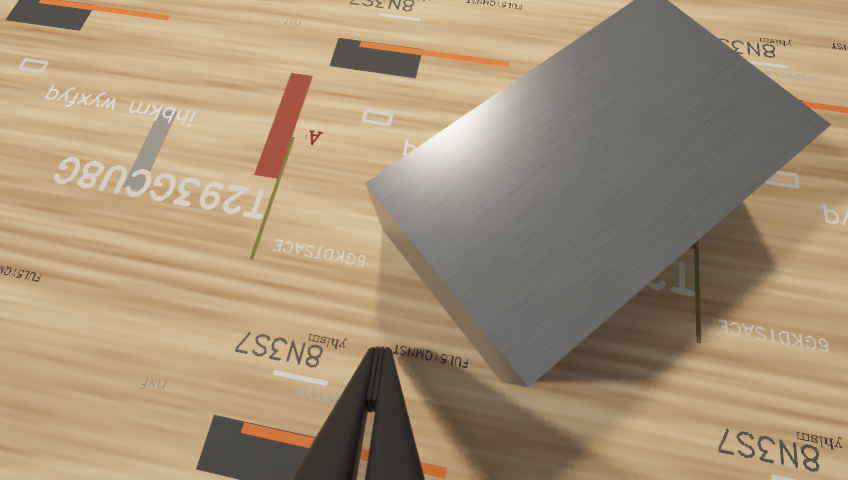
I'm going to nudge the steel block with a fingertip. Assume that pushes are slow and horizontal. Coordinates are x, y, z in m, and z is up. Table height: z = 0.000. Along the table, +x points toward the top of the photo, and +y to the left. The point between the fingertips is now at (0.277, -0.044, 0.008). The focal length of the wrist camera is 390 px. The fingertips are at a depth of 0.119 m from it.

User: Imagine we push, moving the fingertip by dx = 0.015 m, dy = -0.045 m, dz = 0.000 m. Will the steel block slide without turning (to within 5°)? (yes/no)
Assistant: no

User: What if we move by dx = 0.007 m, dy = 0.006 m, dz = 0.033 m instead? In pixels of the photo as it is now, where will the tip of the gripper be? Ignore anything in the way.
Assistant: (338, 316)
